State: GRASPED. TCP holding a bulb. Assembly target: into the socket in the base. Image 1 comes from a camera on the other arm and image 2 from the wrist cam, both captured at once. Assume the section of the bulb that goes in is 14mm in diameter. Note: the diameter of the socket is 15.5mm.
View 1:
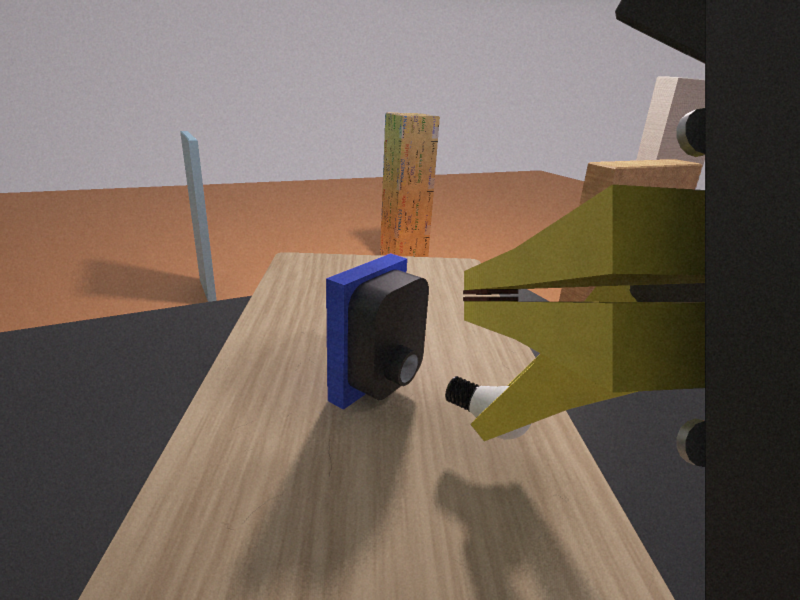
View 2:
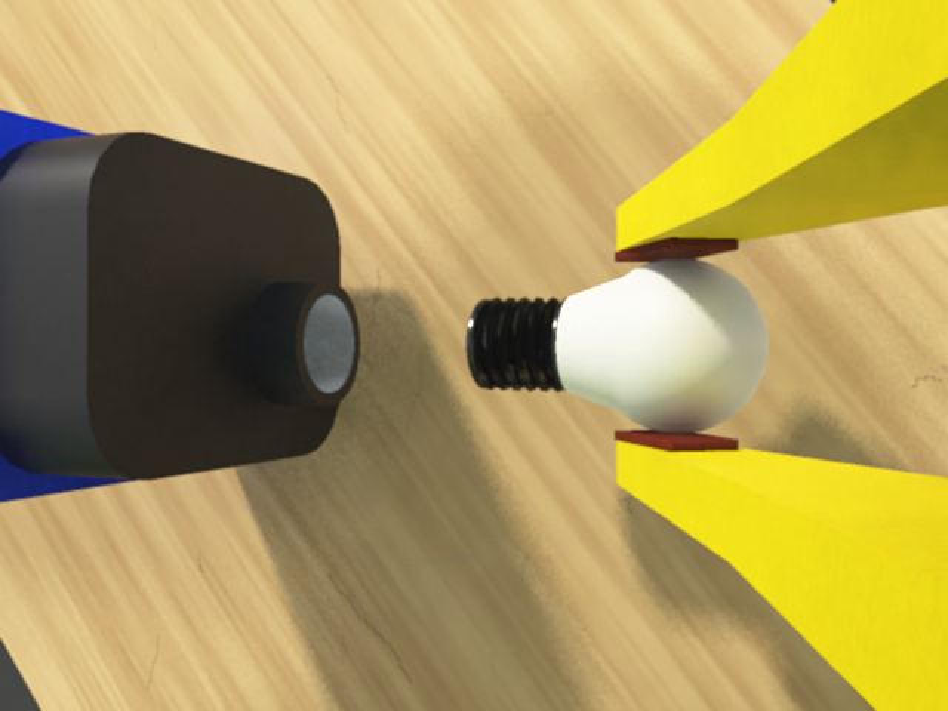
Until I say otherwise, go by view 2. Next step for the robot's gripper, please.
It's lined up and straight, so guide it straight in.
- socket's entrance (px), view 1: (409, 368)
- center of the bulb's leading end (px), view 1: (451, 388)
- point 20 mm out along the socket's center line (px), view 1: (441, 382)
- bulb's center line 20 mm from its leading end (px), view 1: (487, 404)
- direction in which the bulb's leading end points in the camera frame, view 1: [-0.80, -0.28, 0.53]
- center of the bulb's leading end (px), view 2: (482, 343)
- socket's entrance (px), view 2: (329, 343)
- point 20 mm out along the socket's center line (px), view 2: (444, 343)
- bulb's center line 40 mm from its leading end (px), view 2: (756, 346)
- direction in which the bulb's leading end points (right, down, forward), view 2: [-0.92, -0.01, 0.40]
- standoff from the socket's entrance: 26.1 mm
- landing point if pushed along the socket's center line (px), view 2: (331, 343)
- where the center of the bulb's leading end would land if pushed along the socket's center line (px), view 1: (409, 369)
